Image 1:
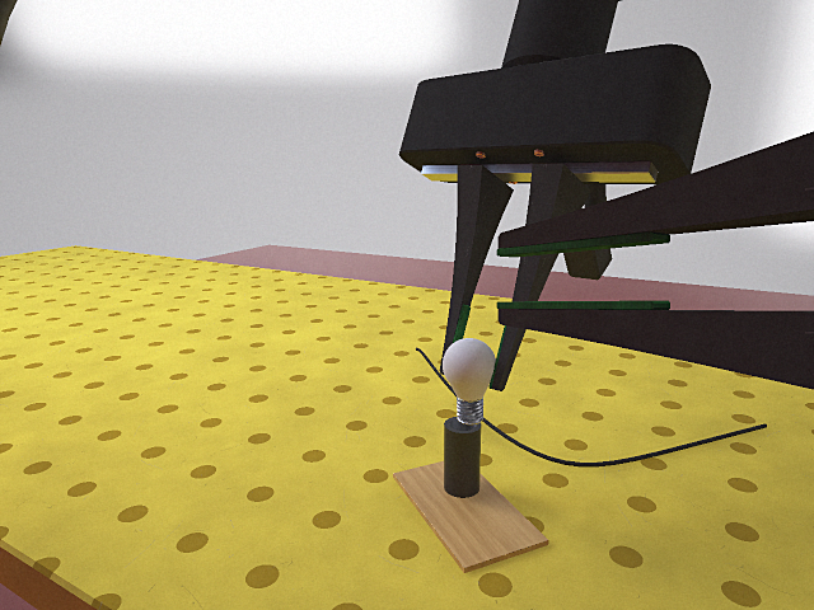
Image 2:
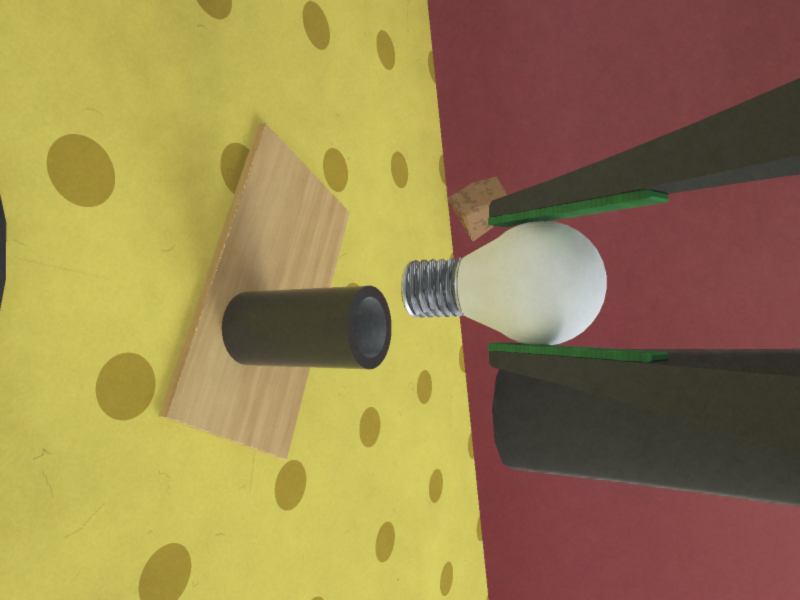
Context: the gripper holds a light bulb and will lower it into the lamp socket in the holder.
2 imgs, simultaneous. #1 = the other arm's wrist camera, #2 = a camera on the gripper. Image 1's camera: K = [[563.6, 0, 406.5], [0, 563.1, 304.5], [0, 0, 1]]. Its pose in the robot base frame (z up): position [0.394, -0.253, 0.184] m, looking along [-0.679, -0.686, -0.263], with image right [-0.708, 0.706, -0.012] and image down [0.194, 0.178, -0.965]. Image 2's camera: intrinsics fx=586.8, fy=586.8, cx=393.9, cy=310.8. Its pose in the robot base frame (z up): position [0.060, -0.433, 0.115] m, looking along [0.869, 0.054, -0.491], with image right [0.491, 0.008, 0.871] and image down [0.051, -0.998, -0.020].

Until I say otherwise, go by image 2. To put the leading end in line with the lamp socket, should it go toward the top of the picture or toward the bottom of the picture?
down

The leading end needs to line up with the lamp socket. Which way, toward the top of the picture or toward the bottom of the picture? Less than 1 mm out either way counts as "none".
down

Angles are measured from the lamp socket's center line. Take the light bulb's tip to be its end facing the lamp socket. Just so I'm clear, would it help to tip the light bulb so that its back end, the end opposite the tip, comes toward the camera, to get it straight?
Yes

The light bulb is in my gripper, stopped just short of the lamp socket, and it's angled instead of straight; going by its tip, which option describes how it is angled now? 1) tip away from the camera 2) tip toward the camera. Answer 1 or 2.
2

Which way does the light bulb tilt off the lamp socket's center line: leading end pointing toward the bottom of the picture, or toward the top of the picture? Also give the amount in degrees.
0.1 degrees down

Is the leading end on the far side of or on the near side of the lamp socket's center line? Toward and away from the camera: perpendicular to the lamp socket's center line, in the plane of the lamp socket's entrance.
far side

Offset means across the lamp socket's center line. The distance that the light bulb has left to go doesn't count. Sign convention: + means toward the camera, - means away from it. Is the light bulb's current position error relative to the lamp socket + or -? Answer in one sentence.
The error is -.
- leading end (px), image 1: (470, 418)
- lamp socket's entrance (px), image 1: (462, 424)
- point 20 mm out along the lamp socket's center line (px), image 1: (463, 390)
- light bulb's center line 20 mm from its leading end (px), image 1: (469, 383)
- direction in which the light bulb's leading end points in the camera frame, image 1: [0.05, 0.95, 0.31]
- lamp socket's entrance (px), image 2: (370, 327)
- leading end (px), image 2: (412, 289)
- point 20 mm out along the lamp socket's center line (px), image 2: (447, 326)
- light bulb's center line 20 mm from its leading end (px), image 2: (493, 285)
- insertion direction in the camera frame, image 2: [-0.87, 0.02, 0.49]
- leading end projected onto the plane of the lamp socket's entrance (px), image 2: (382, 290)
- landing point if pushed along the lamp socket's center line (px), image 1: (470, 433)
